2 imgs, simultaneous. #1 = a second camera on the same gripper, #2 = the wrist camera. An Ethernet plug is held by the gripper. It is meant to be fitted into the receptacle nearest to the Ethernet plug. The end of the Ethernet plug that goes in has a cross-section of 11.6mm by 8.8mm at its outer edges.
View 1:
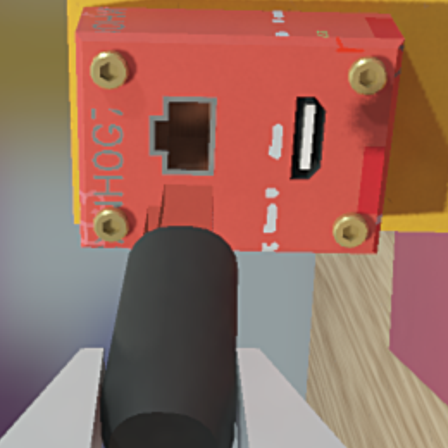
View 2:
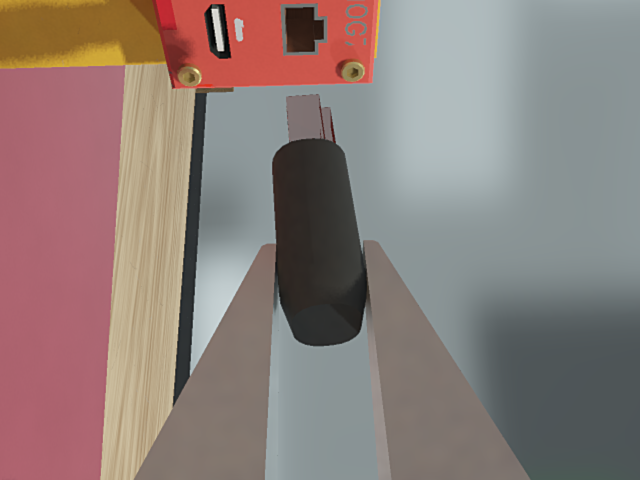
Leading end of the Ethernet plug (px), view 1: [188, 222]
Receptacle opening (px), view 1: [188, 136]
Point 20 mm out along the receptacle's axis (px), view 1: [188, 186]
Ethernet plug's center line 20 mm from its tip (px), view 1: [180, 297]
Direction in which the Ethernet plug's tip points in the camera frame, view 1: [0.06, -0.51, 0.86]
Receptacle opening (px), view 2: [300, 30]
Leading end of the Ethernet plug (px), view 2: [303, 117]
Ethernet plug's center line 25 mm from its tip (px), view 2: [313, 205]
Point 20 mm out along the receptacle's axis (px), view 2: [302, 81]
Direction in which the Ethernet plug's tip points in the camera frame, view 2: [-0.09, -0.75, 0.65]
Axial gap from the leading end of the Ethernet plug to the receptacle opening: 32 mm
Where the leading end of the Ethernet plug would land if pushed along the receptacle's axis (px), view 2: [300, 30]
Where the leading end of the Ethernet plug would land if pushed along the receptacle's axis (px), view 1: [188, 136]

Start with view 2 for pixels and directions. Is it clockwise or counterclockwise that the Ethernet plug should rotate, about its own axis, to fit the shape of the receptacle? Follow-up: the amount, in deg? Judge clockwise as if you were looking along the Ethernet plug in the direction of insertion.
1.0° clockwise

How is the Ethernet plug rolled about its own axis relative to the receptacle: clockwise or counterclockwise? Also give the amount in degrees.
1.0° counterclockwise

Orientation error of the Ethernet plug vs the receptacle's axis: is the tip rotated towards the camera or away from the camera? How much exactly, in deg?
1.5° away

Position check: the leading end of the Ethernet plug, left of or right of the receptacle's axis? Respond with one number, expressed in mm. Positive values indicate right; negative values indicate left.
0

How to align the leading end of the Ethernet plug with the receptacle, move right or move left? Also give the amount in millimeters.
0 mm
